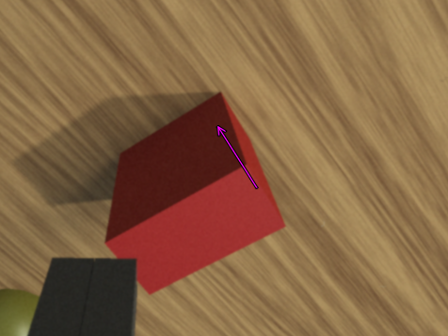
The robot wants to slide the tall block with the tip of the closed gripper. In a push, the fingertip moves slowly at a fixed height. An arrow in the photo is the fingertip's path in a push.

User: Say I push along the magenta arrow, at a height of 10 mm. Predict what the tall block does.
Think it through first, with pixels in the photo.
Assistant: The push goes from (256, 187) to (218, 126).
In the photo, it goes mostly up.
The center of mass is at (188, 183). Projected to the push's height, it's at (185, 156).
The push's line passes right of the center of mass.
Pushing up, right of the center of mass, turns it counterclockwise.
Answer: It slides, and turns counterclockwise by about 45° (seen from above).
